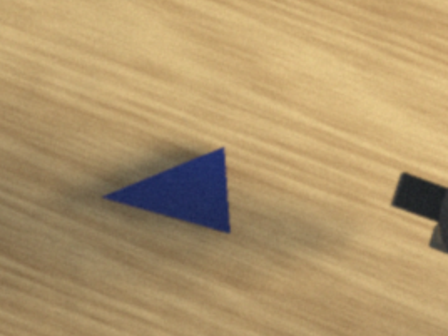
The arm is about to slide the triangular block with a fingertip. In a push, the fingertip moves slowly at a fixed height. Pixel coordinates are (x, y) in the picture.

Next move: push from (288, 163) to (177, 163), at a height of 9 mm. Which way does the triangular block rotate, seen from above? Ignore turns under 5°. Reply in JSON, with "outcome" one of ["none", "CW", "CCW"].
{"outcome": "CCW"}
